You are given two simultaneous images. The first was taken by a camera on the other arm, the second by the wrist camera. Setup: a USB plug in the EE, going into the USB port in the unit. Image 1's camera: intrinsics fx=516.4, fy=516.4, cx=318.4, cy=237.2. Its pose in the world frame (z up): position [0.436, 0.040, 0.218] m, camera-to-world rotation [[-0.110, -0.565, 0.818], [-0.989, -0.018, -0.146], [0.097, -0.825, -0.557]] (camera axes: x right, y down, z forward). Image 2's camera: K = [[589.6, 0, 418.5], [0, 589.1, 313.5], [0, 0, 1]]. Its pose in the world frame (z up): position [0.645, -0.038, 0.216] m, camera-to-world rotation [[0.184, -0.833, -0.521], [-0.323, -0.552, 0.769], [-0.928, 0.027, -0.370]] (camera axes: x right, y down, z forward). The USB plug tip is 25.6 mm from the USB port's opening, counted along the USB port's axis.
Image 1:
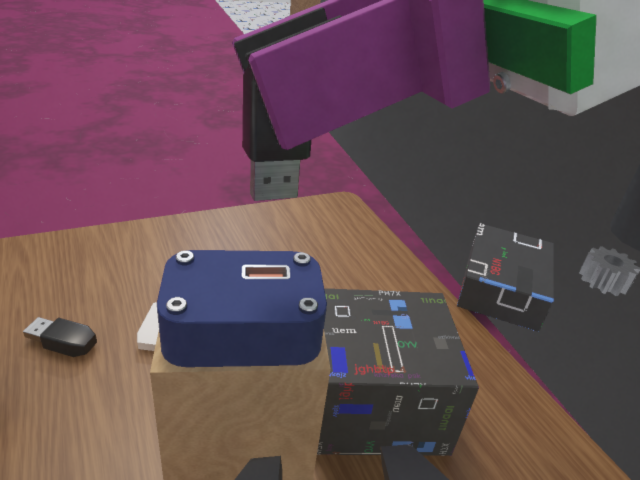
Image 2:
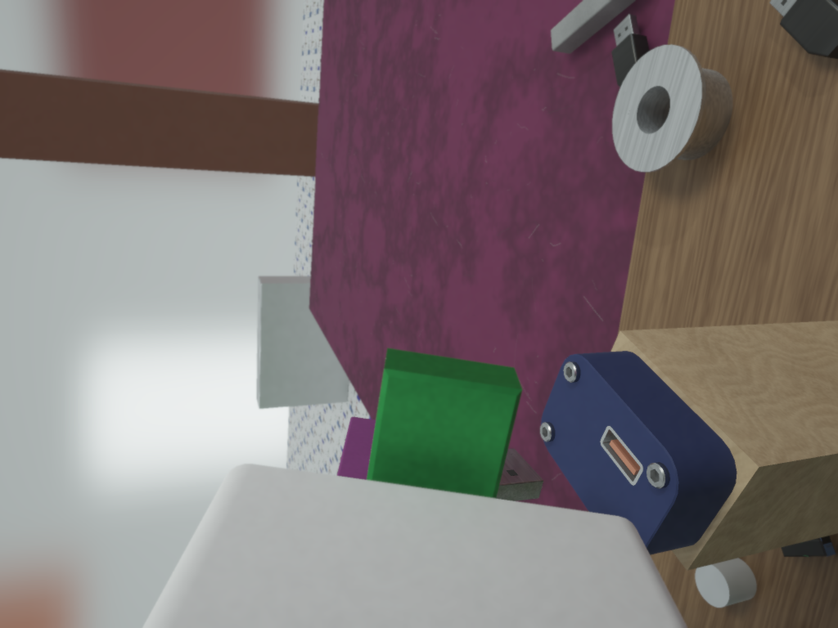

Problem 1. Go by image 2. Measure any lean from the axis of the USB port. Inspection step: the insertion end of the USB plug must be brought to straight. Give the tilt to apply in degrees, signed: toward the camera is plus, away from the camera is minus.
2.6°
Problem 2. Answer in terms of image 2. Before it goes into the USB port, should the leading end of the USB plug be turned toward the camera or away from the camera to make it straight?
toward
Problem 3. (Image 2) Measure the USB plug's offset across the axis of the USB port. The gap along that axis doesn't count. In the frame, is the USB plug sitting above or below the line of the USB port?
Below
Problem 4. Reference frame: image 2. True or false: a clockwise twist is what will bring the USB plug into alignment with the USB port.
True
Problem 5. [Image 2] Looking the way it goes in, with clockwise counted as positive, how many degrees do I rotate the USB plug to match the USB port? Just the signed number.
+13.0
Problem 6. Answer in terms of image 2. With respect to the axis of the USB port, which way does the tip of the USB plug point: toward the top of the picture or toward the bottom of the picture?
Down
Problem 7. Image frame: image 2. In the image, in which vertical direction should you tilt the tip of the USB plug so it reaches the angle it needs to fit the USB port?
Up
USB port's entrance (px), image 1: [266, 271]
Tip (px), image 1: [273, 196]
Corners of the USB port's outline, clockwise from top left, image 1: [245, 266], [286, 267], [287, 277], [244, 276]
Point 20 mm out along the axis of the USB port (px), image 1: [269, 213]
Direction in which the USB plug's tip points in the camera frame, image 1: [-0.09, 0.86, 0.51]
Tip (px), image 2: [526, 472]
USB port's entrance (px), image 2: [620, 454]
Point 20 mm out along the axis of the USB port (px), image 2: [546, 465]
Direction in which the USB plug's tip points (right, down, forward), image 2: [0.92, 0.02, 0.40]
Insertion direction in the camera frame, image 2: [0.93, -0.03, 0.37]
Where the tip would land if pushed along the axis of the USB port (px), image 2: [623, 458]
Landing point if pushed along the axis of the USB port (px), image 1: [269, 272]
